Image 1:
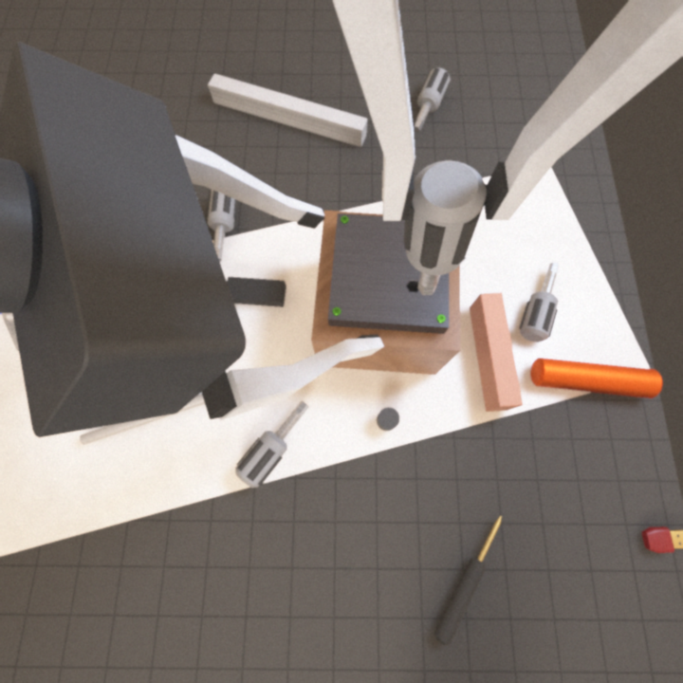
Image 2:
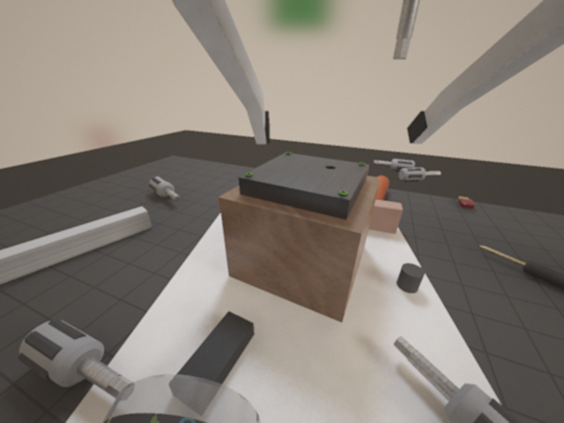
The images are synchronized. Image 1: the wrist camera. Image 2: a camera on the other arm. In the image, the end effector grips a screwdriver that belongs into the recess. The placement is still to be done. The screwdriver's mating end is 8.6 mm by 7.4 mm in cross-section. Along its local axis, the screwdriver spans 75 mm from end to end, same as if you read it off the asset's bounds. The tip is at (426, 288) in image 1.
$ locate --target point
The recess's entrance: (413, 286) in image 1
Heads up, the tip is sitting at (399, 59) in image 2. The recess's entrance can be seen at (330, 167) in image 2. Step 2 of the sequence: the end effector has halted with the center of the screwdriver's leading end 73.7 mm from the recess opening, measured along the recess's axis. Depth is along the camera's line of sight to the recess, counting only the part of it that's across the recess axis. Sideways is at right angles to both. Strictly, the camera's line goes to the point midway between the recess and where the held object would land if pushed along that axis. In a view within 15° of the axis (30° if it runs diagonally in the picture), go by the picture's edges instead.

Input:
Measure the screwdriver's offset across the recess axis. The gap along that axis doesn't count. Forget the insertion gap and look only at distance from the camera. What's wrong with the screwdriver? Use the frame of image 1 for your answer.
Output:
Too close to the camera.
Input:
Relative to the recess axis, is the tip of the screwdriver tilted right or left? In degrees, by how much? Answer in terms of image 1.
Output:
Right, 6 degrees
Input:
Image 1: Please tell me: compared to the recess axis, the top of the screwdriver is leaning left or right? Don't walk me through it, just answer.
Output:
Left
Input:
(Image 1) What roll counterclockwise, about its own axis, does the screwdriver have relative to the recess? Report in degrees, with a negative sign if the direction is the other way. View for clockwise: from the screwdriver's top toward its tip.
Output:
4
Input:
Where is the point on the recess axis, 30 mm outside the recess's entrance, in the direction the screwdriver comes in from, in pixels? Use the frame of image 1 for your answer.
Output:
(421, 265)
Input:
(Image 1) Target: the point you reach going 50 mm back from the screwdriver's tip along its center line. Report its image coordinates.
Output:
(439, 229)
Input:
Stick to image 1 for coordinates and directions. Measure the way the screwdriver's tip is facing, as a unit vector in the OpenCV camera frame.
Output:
[0.10, 0.30, 0.95]
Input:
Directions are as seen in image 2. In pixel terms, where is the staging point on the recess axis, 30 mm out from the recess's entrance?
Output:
(334, 129)
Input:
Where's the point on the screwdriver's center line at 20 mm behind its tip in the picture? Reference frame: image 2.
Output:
(408, 16)
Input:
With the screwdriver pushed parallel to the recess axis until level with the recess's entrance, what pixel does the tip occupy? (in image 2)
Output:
(374, 176)
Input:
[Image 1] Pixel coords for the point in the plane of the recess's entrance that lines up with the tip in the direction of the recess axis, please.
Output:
(405, 335)
